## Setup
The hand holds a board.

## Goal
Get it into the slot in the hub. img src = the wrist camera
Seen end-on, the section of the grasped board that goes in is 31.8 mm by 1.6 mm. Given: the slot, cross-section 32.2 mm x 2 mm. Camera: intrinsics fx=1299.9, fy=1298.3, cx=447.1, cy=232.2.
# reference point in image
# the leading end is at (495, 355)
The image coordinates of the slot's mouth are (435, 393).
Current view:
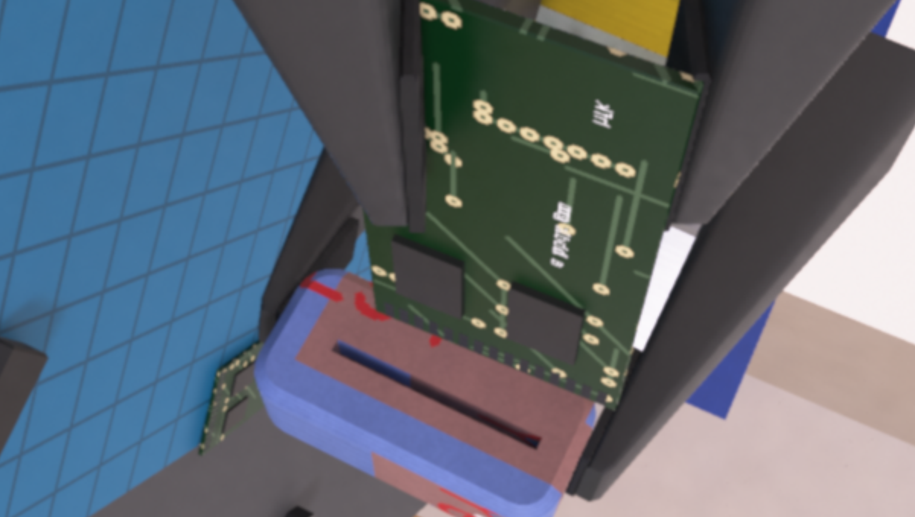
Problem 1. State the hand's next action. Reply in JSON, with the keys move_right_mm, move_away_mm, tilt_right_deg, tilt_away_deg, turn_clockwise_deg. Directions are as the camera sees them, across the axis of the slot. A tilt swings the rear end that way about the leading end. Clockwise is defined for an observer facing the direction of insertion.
{"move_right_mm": -7.5, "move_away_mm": 2.4, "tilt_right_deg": 1, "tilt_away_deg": -5, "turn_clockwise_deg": 2}
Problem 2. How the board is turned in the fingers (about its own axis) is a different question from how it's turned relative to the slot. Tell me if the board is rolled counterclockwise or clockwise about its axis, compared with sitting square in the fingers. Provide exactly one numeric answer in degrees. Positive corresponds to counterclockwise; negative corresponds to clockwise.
-25
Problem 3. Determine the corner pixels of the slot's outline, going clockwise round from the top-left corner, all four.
(337, 339), (542, 437), (536, 450), (330, 350)
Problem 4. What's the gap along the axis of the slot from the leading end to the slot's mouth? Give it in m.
0.024 m
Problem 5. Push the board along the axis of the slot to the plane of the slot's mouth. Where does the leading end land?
(487, 413)
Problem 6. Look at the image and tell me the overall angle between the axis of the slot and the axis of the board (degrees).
5°
